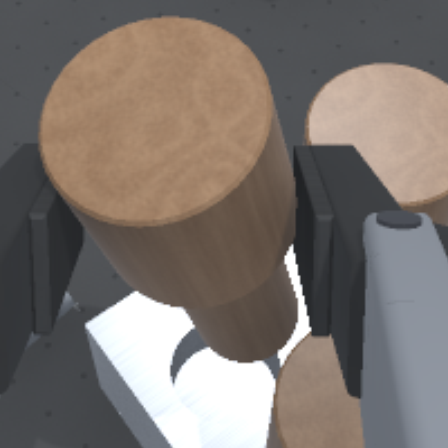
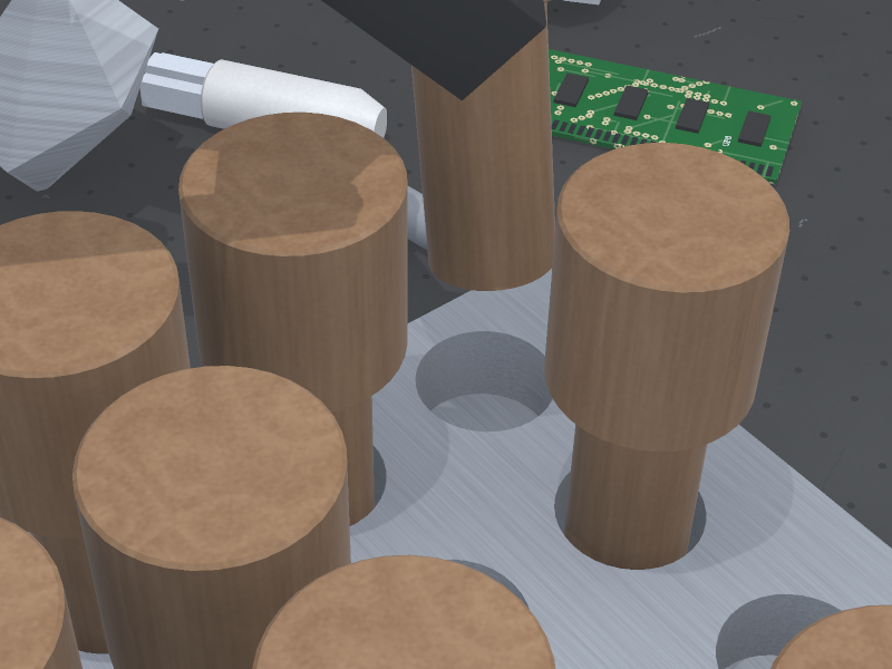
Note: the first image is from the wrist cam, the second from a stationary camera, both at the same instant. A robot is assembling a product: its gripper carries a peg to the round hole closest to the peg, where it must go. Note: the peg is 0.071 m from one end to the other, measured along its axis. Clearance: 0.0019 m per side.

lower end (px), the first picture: (247,311)
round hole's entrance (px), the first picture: (225,369)
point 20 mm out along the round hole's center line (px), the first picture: (227,330)
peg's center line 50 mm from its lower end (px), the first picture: (188,190)
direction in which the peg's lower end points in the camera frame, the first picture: [0.21, 0.48, 0.85]
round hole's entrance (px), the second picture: (485,379)
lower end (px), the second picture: (492,257)
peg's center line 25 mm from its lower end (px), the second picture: (482,98)
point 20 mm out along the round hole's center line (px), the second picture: (490,286)
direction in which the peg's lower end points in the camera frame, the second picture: [0.07, 0.83, 0.55]
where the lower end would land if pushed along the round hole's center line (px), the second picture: (485,395)
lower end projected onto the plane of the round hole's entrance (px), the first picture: (242,370)
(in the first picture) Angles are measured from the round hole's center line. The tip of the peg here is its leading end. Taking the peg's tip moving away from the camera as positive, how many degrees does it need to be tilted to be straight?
-5°
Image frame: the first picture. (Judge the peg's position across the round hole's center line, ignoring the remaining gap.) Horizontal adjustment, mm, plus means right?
-3.4 mm
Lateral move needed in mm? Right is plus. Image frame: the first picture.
-3.4 mm
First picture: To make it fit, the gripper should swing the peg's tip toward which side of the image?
Left
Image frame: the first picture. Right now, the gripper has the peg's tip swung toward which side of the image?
Right
